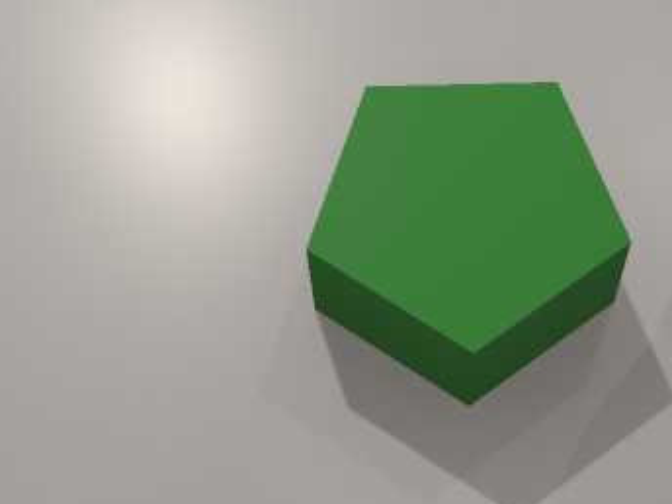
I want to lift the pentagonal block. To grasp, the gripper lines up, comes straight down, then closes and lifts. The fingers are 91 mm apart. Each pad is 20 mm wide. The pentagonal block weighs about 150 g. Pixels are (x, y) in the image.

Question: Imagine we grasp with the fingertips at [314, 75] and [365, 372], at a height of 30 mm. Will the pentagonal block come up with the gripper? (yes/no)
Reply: no
